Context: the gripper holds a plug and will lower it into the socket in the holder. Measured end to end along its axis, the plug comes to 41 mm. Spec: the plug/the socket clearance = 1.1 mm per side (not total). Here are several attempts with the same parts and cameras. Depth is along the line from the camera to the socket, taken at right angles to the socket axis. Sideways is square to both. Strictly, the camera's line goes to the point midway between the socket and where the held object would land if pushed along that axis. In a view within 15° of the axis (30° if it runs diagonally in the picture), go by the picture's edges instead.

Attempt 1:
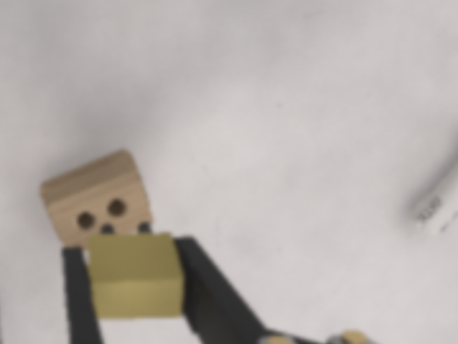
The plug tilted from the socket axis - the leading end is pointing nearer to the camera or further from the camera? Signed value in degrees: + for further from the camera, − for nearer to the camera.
-3.0
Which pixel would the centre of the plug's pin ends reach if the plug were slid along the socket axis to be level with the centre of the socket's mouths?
(115, 205)

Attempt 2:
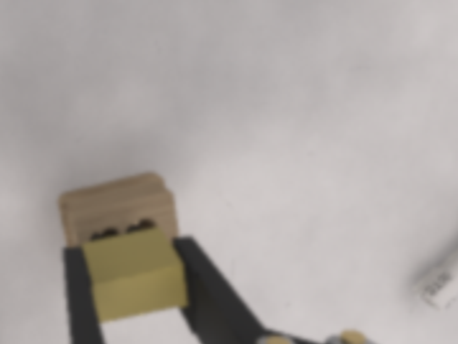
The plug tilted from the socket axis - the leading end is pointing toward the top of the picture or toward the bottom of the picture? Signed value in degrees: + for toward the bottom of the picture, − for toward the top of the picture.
-5.6
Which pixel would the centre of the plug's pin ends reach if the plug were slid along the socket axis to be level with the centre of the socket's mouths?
(114, 234)

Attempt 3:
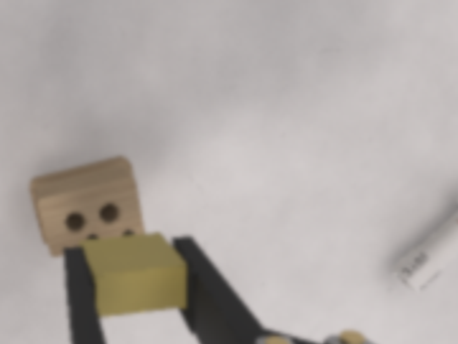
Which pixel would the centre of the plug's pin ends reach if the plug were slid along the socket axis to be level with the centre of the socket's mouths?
(105, 227)

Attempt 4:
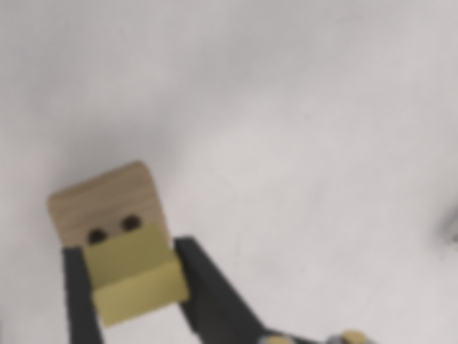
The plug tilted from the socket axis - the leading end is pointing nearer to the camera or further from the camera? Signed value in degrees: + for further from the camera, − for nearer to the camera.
0.0
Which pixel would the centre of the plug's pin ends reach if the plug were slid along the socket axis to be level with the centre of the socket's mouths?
(114, 232)

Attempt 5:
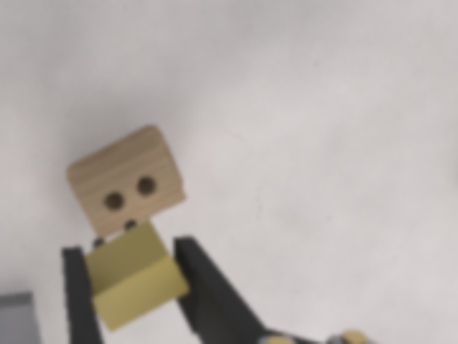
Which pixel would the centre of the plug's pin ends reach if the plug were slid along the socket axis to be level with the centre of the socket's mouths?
(110, 217)

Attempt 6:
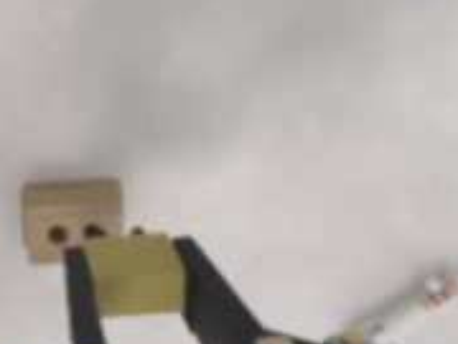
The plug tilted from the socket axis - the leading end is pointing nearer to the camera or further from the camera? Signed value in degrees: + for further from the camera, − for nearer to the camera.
-0.2
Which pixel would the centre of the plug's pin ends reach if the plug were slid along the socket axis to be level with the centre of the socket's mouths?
(114, 219)

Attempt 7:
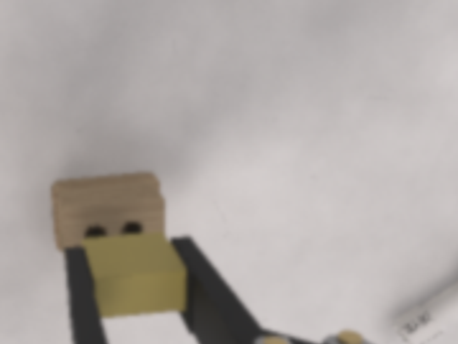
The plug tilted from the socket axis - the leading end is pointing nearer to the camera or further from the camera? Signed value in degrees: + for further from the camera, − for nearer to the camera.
0.0
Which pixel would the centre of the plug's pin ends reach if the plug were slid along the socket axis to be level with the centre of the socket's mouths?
(114, 233)

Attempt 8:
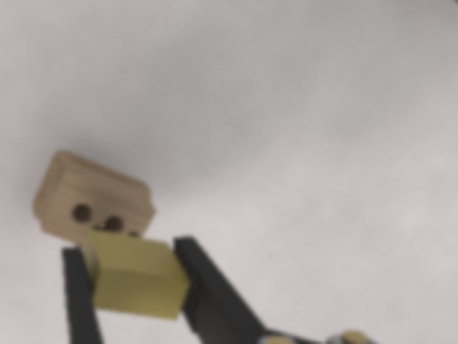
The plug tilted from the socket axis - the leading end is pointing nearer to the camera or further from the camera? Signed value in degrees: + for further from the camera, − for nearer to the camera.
0.0
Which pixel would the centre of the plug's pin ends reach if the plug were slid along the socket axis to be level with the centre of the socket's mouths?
(112, 227)
